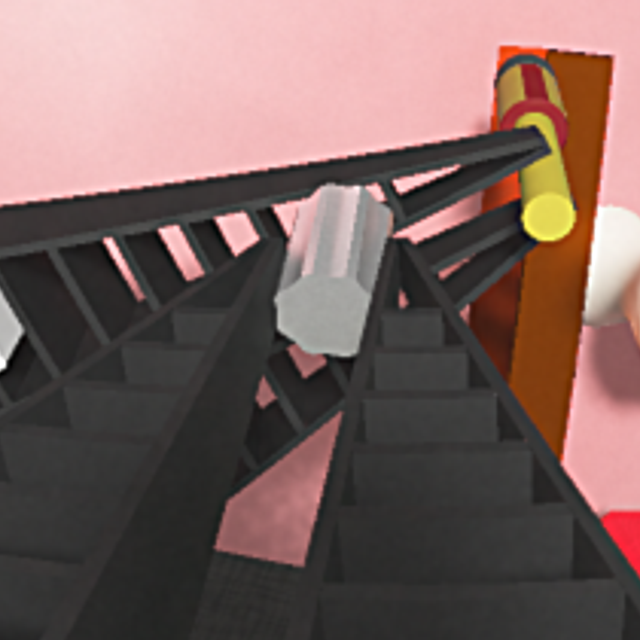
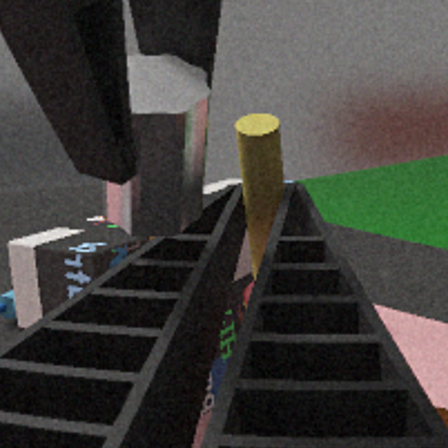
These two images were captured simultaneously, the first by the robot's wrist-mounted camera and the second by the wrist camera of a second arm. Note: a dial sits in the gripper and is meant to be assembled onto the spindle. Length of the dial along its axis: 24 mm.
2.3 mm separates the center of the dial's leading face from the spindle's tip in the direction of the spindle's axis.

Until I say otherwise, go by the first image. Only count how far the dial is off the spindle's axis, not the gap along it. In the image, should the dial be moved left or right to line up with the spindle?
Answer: Right
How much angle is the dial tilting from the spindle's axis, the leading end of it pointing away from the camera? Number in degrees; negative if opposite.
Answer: -12
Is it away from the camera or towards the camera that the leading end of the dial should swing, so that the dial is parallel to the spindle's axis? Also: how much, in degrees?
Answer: Away, 12°
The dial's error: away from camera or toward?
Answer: Away from the camera.
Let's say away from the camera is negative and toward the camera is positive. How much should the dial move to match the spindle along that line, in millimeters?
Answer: +2.0 mm
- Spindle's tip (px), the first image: [548, 217]
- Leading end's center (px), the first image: [345, 223]
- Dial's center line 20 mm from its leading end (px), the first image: [331, 300]
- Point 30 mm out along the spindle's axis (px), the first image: [563, 301]
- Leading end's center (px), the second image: [152, 205]
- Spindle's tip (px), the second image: [257, 123]
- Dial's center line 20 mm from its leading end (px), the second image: [154, 103]
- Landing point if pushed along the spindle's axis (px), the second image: [154, 216]
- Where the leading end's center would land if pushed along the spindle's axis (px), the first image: [346, 218]
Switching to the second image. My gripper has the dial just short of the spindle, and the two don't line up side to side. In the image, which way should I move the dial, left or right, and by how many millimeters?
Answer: Right, 20.4 mm
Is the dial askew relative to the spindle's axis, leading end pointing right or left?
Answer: Left
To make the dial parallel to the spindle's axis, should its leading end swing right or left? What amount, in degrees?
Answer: Right, 9°
